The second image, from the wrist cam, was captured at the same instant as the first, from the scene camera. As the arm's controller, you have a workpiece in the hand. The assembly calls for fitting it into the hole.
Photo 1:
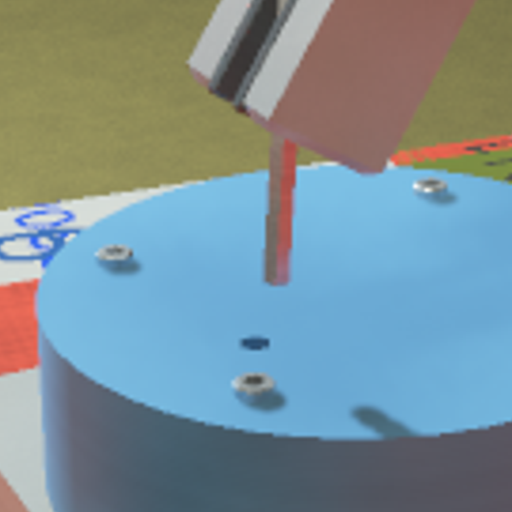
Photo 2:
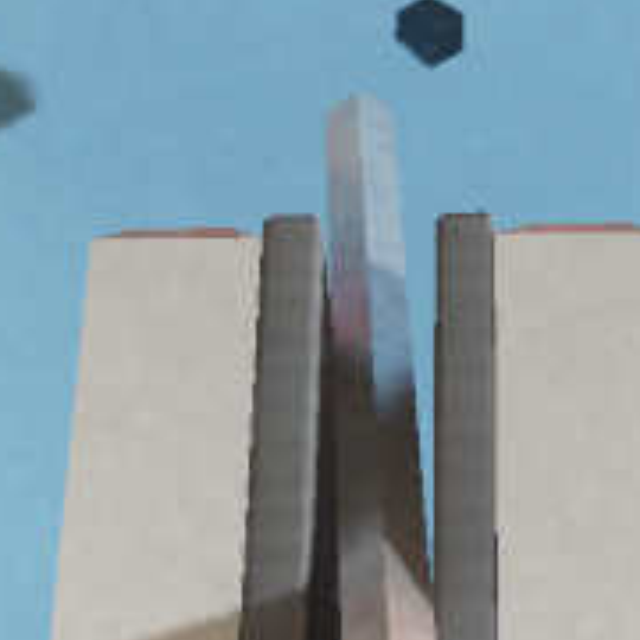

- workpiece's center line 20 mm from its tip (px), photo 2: (373, 383)
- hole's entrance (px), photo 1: (255, 343)
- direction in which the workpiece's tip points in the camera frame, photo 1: [-0.06, 0.99, 0.16]
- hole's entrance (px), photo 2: (428, 32)
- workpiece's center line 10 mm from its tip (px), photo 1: (281, 193)
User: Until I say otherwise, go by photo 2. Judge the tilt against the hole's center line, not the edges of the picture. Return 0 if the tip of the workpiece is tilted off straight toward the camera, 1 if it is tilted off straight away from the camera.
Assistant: 0
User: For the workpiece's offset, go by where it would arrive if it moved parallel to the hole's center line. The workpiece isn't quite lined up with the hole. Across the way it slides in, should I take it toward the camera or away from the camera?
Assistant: toward
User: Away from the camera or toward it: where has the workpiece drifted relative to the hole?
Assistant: Away from it
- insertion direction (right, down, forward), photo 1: [0.01, 0.97, 0.26]
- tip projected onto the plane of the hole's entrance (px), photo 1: (277, 351)
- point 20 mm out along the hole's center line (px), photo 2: (422, 206)
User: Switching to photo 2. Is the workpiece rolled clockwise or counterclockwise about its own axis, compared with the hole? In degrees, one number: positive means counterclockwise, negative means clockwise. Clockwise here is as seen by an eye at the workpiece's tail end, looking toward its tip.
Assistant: 0
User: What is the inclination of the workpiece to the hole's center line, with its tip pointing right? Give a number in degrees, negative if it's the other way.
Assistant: -4
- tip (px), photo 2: (358, 124)
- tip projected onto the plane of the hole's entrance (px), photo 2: (365, 58)
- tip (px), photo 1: (276, 282)
